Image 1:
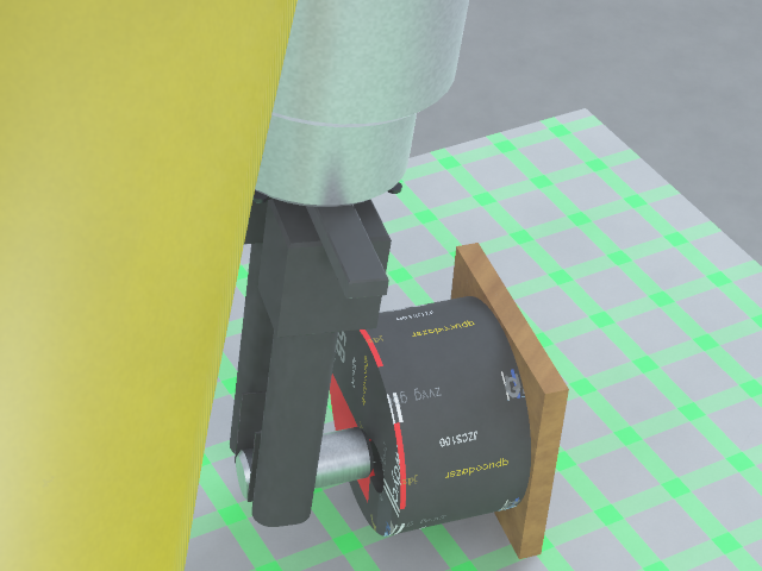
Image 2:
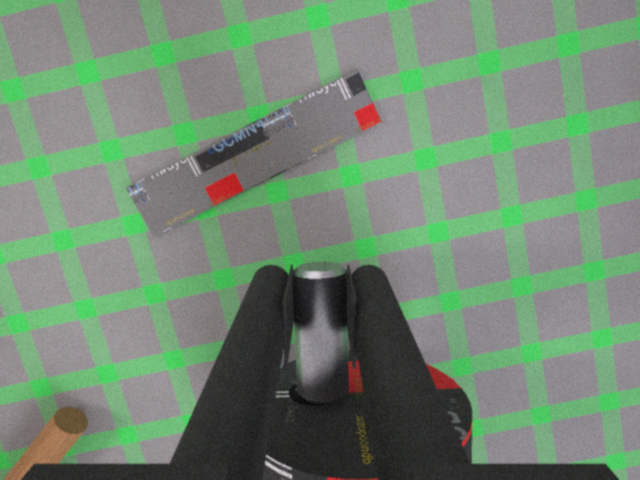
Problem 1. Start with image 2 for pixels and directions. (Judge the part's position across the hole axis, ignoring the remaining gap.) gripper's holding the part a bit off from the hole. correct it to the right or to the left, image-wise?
to the left
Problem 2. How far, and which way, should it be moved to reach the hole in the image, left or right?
2.8 mm left
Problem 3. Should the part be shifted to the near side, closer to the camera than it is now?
No
